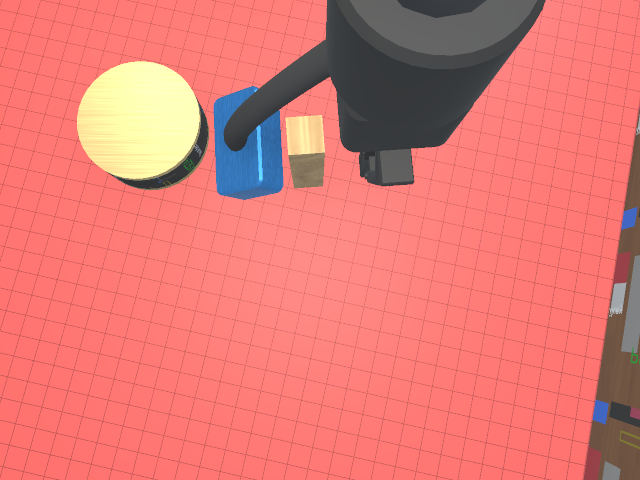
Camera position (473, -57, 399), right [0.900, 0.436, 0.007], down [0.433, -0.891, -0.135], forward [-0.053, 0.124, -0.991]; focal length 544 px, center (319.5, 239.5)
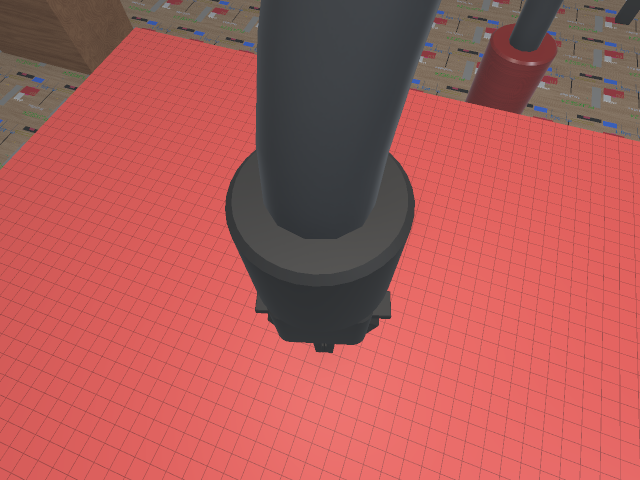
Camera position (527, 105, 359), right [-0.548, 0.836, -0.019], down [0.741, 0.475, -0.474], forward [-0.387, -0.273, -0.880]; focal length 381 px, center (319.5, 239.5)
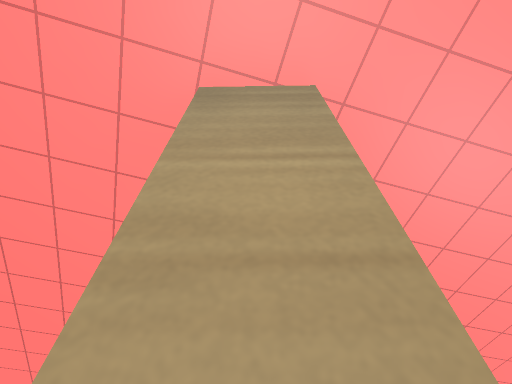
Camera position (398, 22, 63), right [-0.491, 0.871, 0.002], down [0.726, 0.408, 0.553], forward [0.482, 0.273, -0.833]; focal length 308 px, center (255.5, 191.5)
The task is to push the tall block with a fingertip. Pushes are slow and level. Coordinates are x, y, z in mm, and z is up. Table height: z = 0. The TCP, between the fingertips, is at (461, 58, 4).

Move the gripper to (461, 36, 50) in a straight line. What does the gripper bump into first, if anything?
Nothing
